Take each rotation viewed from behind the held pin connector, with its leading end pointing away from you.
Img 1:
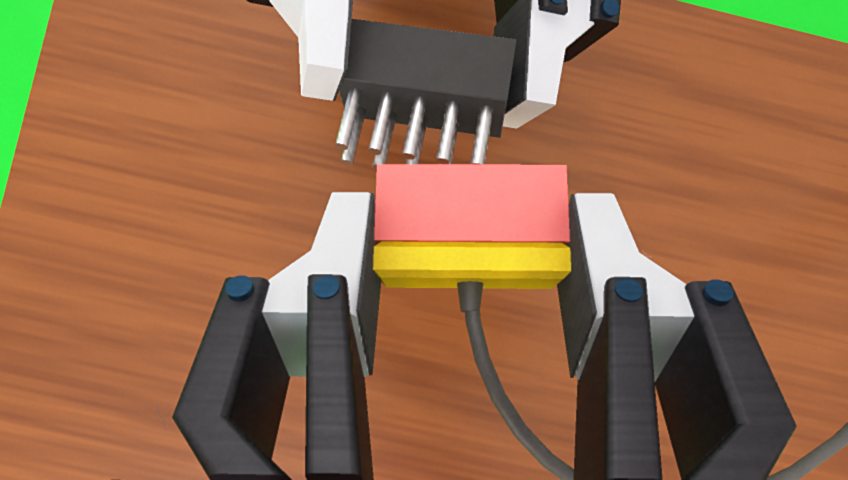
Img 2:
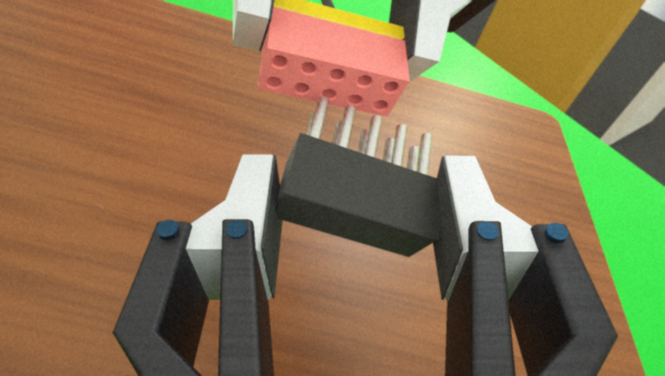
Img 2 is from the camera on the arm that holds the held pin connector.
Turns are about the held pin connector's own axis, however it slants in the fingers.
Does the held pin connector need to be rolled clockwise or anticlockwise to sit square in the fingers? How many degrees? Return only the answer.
17.8° anticlockwise
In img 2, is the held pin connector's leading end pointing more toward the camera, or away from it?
Away
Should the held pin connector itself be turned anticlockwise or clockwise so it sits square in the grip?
Anticlockwise
